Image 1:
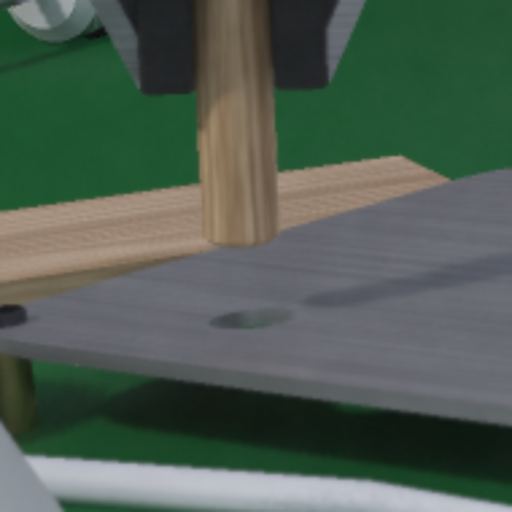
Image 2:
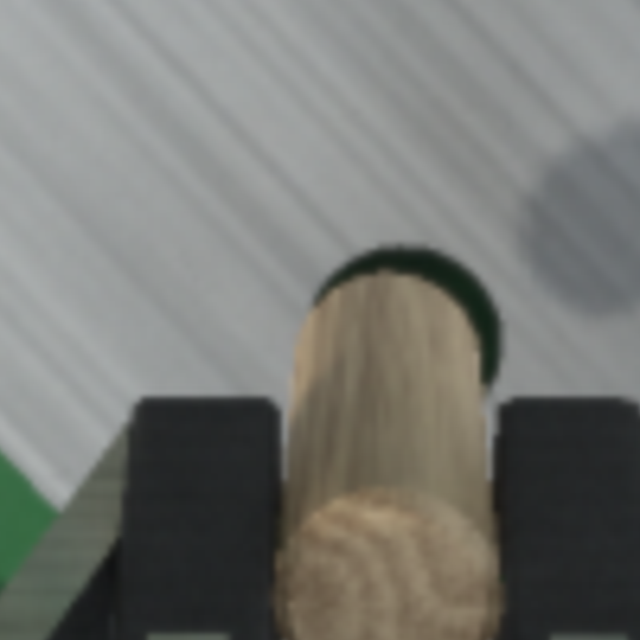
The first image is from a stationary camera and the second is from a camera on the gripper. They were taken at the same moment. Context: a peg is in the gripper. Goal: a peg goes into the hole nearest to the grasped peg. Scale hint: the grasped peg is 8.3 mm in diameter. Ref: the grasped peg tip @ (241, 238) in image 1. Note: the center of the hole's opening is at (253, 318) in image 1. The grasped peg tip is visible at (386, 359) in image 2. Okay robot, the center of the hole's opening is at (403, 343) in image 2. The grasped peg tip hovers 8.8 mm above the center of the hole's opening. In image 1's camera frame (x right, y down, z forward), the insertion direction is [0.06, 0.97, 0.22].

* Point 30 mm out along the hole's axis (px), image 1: (224, 48)
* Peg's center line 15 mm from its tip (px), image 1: (235, 105)
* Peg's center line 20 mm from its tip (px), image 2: (387, 505)
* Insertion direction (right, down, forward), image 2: [0.05, -0.08, 1.00]
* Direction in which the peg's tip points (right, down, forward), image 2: [-0.01, -0.16, 0.99]
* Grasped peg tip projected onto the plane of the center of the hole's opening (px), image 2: (396, 320)
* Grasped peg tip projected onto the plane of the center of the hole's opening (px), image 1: (249, 316)
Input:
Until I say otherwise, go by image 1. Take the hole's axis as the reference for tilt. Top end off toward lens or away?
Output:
toward
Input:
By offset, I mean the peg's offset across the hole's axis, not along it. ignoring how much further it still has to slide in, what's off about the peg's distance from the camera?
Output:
it's too far
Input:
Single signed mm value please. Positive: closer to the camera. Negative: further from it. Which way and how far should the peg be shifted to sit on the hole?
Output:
1.1
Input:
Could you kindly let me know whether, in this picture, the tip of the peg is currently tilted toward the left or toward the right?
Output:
The tip is tilted toward the left.
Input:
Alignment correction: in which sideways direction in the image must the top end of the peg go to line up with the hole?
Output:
Left
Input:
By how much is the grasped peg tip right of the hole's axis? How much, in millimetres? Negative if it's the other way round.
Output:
-0.3
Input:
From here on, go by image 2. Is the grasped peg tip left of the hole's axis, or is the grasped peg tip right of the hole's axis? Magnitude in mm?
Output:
0.3 mm left
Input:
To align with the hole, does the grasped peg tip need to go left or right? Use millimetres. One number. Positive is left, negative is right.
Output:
-0.3
